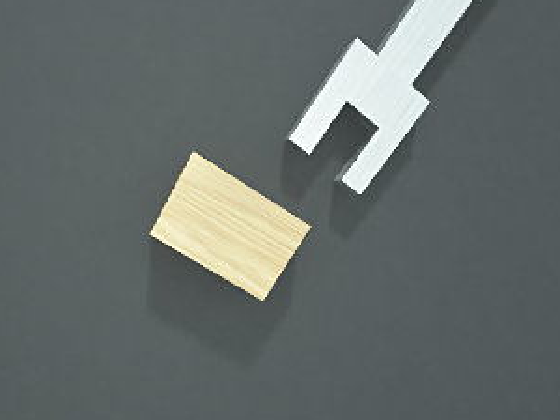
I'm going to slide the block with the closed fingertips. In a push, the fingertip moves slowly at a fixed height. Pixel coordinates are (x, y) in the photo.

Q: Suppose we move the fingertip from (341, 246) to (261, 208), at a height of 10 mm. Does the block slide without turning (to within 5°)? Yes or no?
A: No
